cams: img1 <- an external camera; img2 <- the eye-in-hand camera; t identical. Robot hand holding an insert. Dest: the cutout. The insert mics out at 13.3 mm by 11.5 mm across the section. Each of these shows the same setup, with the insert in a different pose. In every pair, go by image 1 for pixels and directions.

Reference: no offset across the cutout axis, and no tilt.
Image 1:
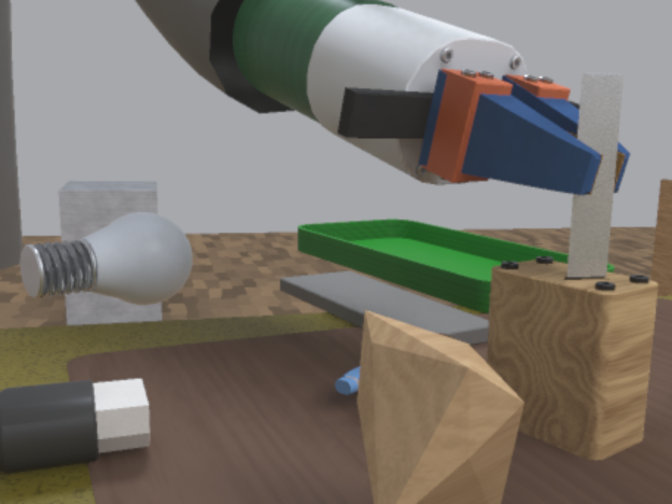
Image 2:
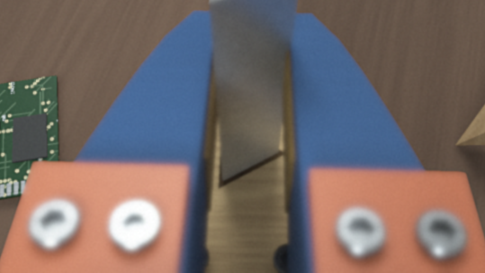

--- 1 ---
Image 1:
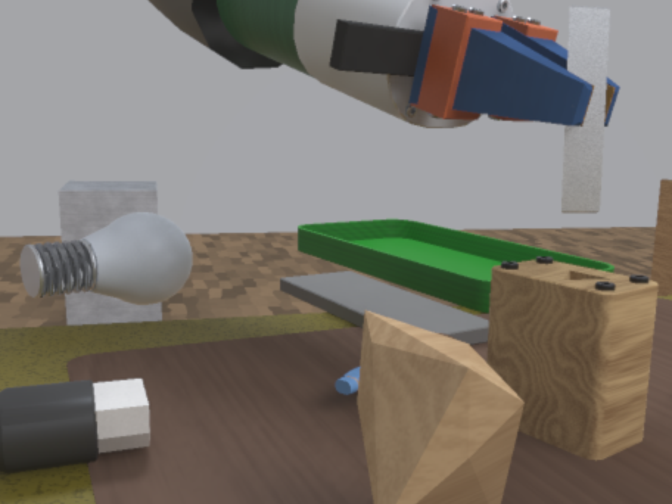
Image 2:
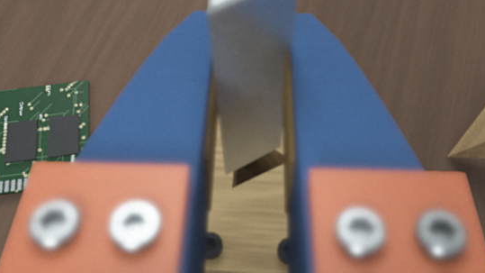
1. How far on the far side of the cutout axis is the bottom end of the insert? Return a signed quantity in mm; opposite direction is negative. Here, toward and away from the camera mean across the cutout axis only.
5.0

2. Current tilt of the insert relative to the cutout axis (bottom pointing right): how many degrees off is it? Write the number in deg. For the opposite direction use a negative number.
1.7
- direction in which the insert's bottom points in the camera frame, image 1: [-0.01, 0.98, 0.17]

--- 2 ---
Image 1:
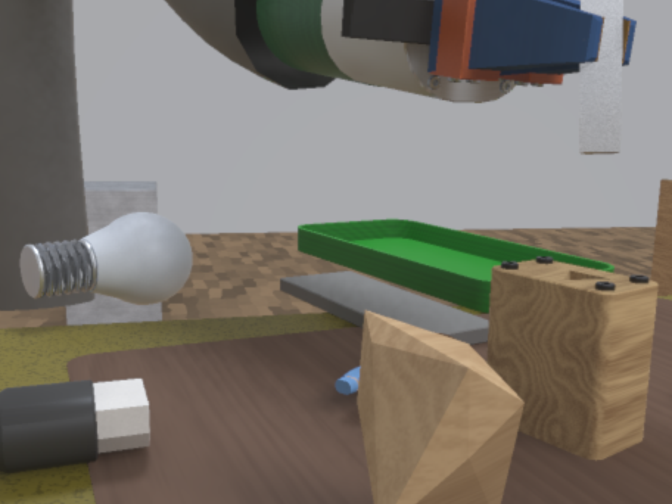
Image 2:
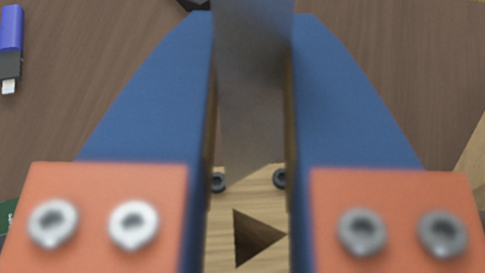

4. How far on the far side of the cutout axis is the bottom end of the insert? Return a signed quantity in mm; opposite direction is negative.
1.4

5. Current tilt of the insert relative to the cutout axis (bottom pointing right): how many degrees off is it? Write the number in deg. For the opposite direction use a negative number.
3.8
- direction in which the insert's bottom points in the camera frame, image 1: [0.02, 0.99, 0.14]

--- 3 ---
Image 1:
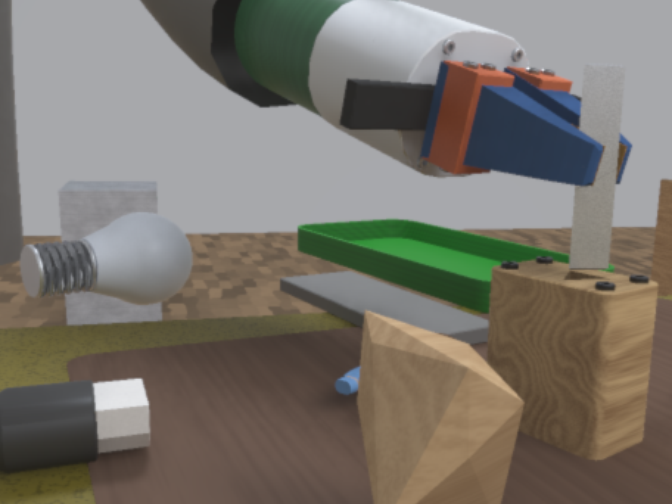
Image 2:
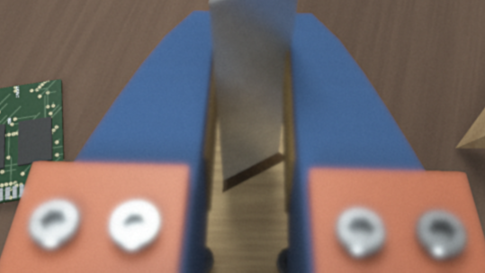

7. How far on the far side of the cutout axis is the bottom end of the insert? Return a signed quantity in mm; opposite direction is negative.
0.6

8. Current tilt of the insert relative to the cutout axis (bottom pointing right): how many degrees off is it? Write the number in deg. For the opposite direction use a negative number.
0.1
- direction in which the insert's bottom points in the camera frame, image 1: [-0.03, 0.98, 0.21]

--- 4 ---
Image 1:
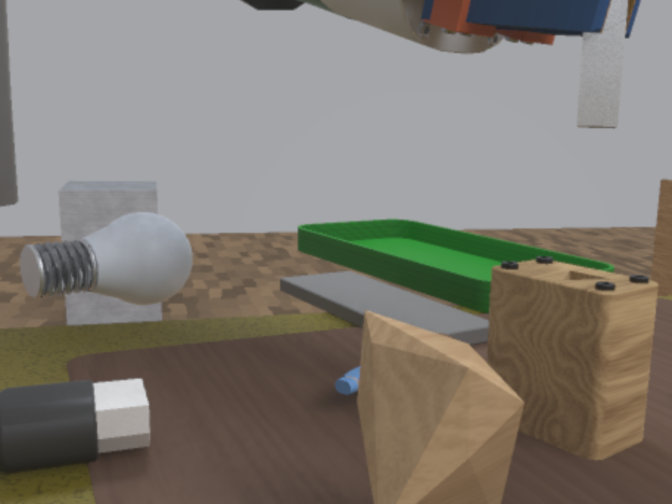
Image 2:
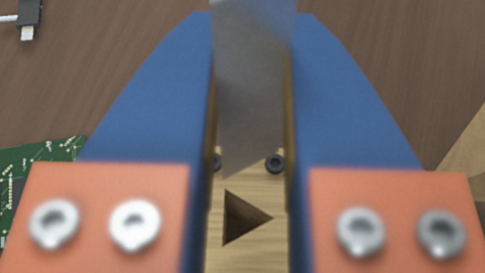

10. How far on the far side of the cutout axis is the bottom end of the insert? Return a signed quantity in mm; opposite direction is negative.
-0.3

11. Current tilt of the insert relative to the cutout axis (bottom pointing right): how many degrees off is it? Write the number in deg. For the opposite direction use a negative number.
0.2
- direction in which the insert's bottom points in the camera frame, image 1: [-0.03, 0.98, 0.21]

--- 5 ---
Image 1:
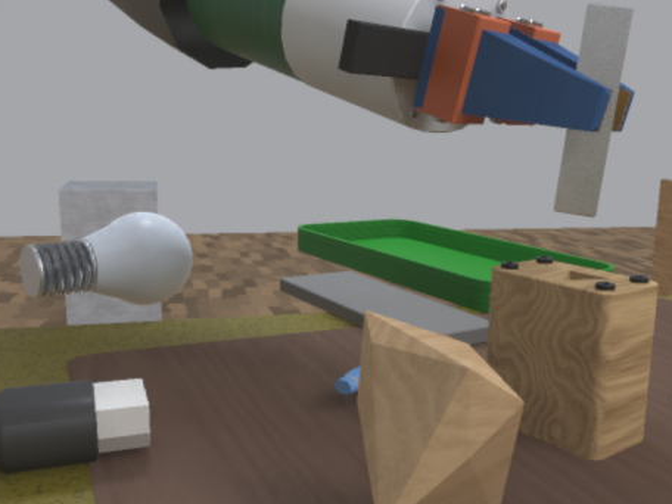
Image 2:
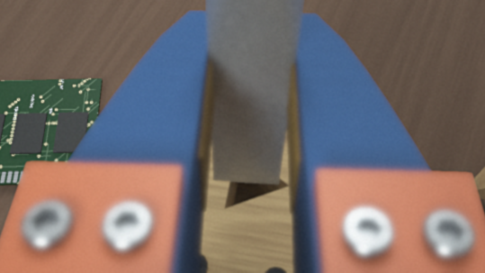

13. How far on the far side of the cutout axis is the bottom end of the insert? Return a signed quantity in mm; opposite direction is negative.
2.9

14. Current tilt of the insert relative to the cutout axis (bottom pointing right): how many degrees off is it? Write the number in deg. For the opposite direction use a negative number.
-5.4
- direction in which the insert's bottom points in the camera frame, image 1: [-0.11, 0.95, 0.29]
